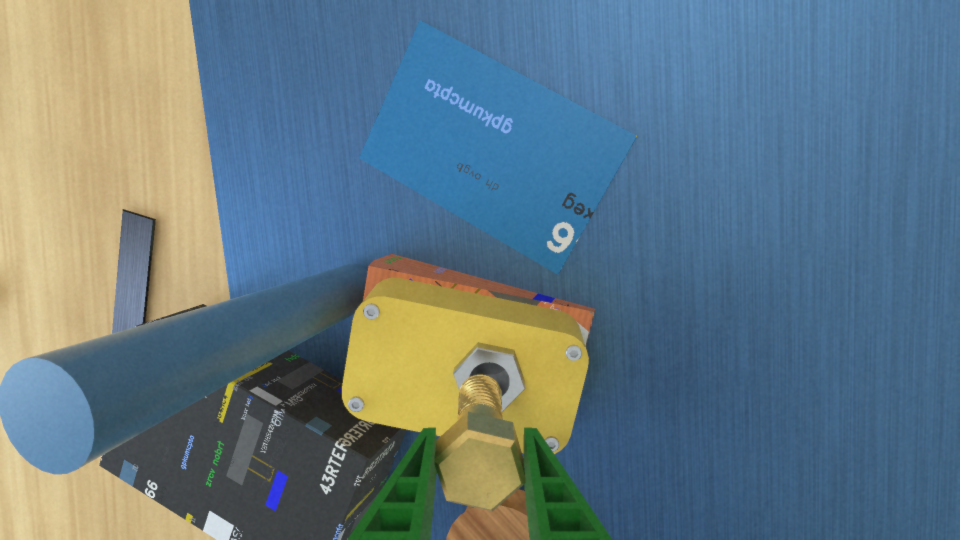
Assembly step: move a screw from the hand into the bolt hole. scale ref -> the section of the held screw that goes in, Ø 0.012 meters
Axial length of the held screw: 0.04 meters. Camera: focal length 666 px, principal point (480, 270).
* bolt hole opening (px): (489, 381)
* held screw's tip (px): (480, 392)
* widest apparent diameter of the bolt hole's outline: 41 px
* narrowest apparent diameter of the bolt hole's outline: 38 px
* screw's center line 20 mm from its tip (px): (480, 429)
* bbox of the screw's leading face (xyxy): [459, 374, 500, 411]
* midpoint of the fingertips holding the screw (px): (480, 449)

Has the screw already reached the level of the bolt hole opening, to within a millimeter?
no
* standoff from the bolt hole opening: 20 mm
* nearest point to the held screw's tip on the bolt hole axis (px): (486, 409)
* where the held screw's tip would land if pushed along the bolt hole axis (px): (483, 366)

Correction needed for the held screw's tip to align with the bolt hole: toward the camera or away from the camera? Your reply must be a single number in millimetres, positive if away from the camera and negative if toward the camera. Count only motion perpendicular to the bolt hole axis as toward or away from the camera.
5

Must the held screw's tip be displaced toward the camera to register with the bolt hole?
no

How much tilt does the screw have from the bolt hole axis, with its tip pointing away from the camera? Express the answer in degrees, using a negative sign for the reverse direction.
-2

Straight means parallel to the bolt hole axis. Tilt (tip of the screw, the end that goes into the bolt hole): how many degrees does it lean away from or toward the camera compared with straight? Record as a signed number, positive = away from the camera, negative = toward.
-2°

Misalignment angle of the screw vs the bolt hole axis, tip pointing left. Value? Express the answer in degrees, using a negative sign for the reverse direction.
3

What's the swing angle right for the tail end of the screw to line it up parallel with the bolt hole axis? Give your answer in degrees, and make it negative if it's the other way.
-3

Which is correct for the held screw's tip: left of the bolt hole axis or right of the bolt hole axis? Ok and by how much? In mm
2 mm left
